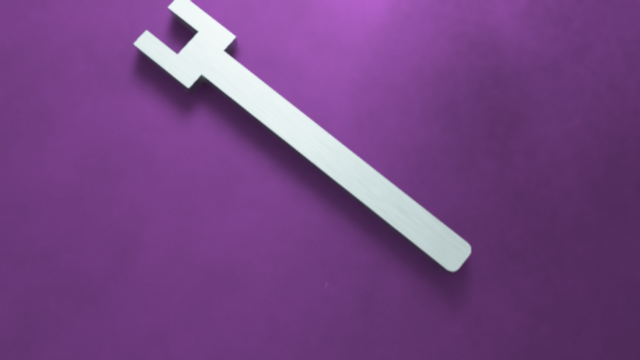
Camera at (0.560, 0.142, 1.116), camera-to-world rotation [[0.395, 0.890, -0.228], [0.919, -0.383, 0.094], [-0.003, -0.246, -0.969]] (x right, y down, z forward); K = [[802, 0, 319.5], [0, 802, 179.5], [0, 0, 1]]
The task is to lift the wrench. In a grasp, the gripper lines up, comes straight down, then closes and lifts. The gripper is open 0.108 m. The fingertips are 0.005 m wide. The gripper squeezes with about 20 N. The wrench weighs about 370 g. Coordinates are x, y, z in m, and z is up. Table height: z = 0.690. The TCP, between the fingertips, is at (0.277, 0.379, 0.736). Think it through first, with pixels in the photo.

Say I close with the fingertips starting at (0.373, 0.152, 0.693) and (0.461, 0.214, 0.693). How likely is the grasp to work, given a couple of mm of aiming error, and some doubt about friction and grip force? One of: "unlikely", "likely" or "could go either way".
Open fingertips: (209, 63) and (373, 159)
Their height above the table: 0.003 m
Way in: a finger hits the wrench at (204, 60).
Answer: unlikely
